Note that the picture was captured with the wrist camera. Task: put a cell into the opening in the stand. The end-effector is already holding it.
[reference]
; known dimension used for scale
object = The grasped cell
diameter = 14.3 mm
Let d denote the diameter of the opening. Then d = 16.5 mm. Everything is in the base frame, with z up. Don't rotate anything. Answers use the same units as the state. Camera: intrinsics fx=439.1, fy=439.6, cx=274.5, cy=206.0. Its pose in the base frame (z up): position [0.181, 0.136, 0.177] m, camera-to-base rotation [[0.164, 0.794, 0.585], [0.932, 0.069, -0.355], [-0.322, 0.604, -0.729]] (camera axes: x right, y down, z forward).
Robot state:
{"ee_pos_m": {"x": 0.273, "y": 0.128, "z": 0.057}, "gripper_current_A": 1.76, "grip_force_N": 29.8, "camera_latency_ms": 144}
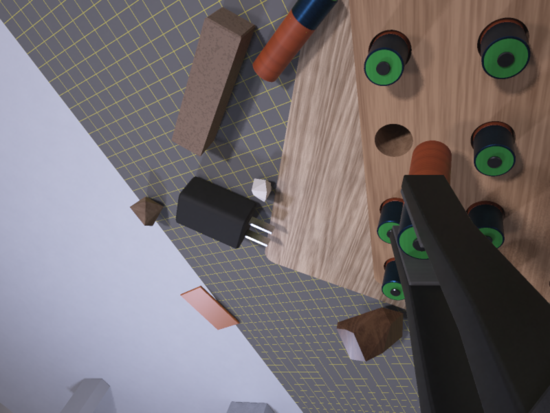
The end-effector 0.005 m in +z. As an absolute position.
{"x": 0.273, "y": 0.128, "z": 0.062}
